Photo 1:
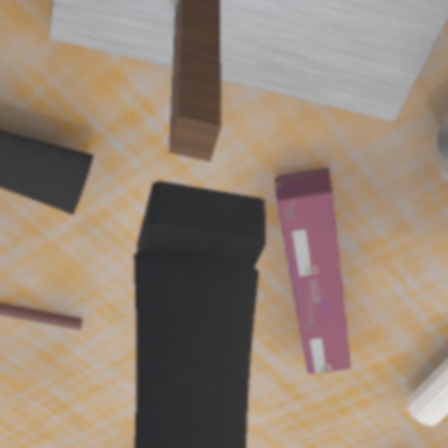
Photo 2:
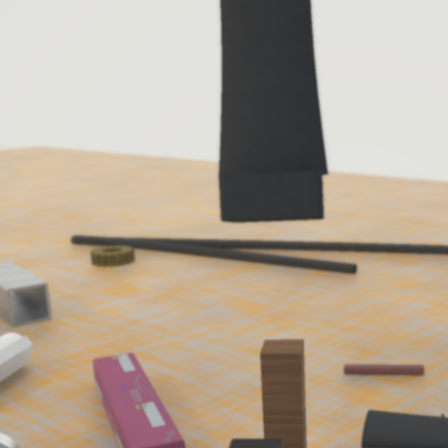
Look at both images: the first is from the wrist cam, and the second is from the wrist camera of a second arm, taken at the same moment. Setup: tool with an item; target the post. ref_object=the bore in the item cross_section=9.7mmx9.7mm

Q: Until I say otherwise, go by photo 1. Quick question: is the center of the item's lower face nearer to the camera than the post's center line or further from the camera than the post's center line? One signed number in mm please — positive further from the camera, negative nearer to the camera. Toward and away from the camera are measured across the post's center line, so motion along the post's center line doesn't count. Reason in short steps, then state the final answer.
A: Photo 1: leading end at (198, 223), post at (194, 139)
Photo 2: leading end at (275, 220), post at (282, 346)
Let g be the gap along the axis, d the offset away from photo 1's camera, and s the offset to the right in photo 1
s ≈ 0.9 mm
In photo 1 it looks 14.2 mm out along the axis: 0.59 g + 0.81 d = 14.2
In photo 2 it looks 25.9 mm out along the axis: 0.94 g + 0.34 d - 0.04 s = 25.9
Solving: g = 28.9 mm, d = -3.5 mm
Answer: -3.5
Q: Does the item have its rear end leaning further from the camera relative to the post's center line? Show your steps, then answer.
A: Leading end at (198, 223)
30 mm back along its center line: (193, 371)
If it were straight, that would be at (197, 350)
The difference has a component of 23.6 px further from the camera
At about 3.87 px/mm, that's 23.6 / 3.87 = 6.1 mm
Its rear end leans asin(6.1 / 30) = 12° that way, so its leading end points nearer to the camera
Answer: Yes
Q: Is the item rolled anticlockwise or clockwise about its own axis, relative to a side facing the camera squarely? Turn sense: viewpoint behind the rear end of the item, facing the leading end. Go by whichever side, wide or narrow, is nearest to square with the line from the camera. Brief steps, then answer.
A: Across its leading end, its midline runs from (143, 214) to (251, 231)
Square to the camera, that would run from (143, 220) to (253, 225)
So it's rolled about 11° clockwise
Answer: Clockwise
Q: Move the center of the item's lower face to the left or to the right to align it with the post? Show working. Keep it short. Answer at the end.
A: Leading end at (198, 223), post at (194, 139)
Gap along the axis ≈ 28.9 mm
Pushed straight on, it lands at (199, 124)
Its miss has a component of 4.7 px to the right
Scale that way ≈ 4.96 px/mm
Offset = 4.7 / 4.96 = 0.9 mm
Answer: Left
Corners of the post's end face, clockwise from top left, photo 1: (178, 116), (221, 126), (210, 162), (168, 152)
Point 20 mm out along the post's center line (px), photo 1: (193, 205)
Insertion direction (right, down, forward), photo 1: [0.00, -0.83, 0.56]
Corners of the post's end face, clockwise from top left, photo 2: (264, 339), (303, 339), (301, 353), (259, 353)
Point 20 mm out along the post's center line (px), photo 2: (279, 258)
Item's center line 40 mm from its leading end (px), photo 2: (266, 21)
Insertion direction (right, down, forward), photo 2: [0.01, 0.96, 0.29]
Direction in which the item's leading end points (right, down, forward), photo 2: [0.04, 1.00, 0.09]
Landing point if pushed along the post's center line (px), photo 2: (280, 352)
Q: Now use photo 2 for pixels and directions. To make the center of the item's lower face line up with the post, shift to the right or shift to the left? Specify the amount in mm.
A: Right, 0.5 mm
